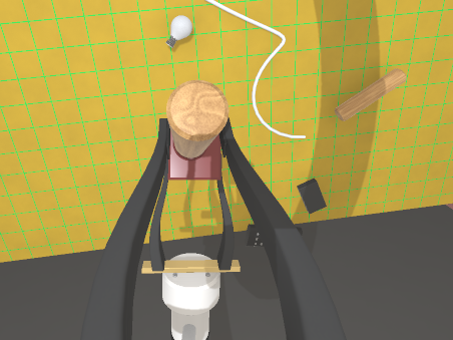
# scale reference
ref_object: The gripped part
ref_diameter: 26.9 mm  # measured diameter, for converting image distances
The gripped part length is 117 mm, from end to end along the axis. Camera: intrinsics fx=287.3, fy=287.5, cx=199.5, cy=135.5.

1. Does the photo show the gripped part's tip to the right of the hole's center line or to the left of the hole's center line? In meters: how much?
0.0000 m
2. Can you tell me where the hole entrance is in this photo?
[190, 143]
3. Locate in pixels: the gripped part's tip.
[190, 141]
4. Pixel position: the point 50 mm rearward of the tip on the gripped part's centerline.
[192, 132]
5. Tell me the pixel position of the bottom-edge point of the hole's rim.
[190, 159]
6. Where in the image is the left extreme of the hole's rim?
[174, 143]
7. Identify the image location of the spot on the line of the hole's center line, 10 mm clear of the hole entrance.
[190, 141]
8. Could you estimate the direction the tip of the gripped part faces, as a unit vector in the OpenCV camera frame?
[-0.06, 0.14, 0.99]
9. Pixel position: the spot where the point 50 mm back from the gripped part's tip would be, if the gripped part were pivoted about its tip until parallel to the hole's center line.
[192, 132]
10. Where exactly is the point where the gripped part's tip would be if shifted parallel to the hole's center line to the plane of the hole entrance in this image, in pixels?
[190, 143]
